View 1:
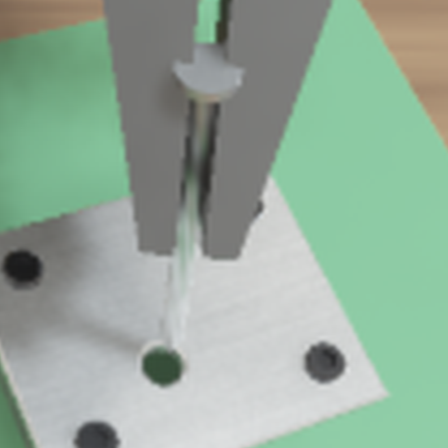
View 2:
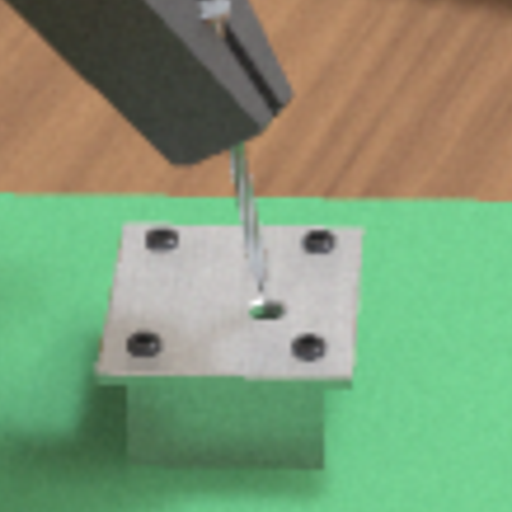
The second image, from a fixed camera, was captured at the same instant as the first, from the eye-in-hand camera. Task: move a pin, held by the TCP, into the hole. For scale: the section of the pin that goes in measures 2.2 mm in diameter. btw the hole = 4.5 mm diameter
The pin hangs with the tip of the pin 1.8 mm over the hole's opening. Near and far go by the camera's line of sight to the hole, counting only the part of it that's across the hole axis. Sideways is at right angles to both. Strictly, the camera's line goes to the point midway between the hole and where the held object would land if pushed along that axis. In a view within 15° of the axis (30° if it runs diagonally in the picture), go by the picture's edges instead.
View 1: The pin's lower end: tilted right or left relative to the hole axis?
right

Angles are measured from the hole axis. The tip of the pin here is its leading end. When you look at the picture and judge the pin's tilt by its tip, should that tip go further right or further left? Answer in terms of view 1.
The tip should go further left.

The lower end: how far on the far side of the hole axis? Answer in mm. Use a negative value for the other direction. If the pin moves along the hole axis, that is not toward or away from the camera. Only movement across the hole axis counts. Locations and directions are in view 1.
1
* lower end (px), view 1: [169, 351]
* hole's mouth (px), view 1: [163, 363]
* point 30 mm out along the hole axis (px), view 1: [240, 218]
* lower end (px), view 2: [263, 294]
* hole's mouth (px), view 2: [267, 309]
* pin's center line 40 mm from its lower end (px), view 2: [212, 20]
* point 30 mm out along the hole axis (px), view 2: [263, 92]
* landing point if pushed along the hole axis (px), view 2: [263, 307]
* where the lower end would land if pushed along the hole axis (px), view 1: [165, 358]

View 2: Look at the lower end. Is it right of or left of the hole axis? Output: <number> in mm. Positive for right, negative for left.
0
